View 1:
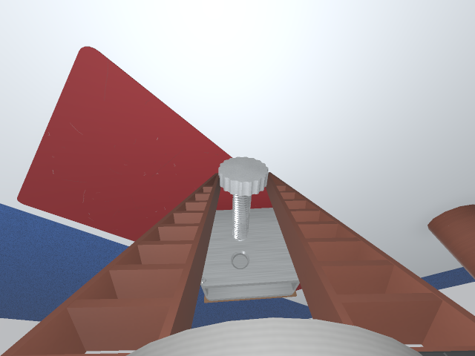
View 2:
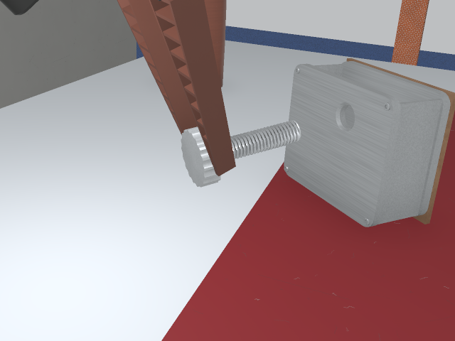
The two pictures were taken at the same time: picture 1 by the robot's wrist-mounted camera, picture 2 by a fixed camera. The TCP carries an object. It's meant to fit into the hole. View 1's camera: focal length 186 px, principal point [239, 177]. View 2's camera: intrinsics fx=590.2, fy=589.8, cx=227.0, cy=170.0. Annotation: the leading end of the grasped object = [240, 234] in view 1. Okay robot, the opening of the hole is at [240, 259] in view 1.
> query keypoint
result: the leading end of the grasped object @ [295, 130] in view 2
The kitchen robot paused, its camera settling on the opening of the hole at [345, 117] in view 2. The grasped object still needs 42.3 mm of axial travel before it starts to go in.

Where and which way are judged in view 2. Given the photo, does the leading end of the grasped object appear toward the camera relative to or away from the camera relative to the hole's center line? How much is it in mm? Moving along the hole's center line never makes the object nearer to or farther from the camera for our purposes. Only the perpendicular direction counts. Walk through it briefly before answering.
View 2: tip at [295, 130], hole at [345, 117]
View 1: tip at [240, 234], hole at [240, 259]
Let g be the gap along the axis, d the offset away from view 2's camera, and s the offset downward in view 2
s ≈ 5.7 mm
In view 2 it looks 34.3 mm out along the axis: 0.77 g + 0.63 d - 0.01 s = 34.3
In view 1 it looks -0.2 mm across the axis (right is positive): 0.9 d - 0.43 s = -0.2
Solving: g = 42.6 mm, d = 2.5 mm
=> away, 2.5 mm
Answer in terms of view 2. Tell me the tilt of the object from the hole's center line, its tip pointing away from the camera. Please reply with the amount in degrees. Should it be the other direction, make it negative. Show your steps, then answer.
Tip at [295, 130]
50 mm back along its center line: [230, 148]
If it were straight, that would be at [232, 138]
The difference has a component of 3.6 px away from the camera
At about 0.72 px/mm, that's 3.6 / 0.72 = 5.0 mm
Its tail end leans asin(5.0 / 50) = 6° that way, so its tip points toward the camera
=> -6
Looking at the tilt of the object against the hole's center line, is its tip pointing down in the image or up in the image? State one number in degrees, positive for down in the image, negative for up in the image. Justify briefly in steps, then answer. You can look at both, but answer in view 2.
Tip at [295, 130]
50 mm back along its center line: [230, 148]
If it were straight, that would be at [232, 138]
The difference has a component of 9.7 px down in the image
At about 1.53 px/mm, that's 9.7 / 1.53 = 6.3 mm
Its tail end leans asin(6.3 / 50) = 7° that way, so its tip points up in the image
=> -7
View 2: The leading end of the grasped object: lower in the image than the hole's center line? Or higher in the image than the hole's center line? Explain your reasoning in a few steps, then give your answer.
Tip at [295, 130], hole at [345, 117]
Gap along the axis ≈ 42.3 mm
Pushed straight in, it lands at [343, 125]
Its miss has a component of 7.9 px down in the image
Scale that way ≈ 1.39 px/mm
Offset = 7.9 / 1.39 = 5.7 mm
=> lower
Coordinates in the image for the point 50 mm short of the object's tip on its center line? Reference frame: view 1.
[242, 195]
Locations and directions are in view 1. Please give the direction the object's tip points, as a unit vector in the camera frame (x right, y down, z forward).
[-0.03, 0.83, 0.55]
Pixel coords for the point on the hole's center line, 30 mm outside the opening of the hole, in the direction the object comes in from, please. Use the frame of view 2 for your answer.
[311, 120]
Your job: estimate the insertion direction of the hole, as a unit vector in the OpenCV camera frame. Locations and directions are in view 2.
[0.88, -0.13, 0.46]
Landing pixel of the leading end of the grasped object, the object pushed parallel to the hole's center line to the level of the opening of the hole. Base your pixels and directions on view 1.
[240, 254]
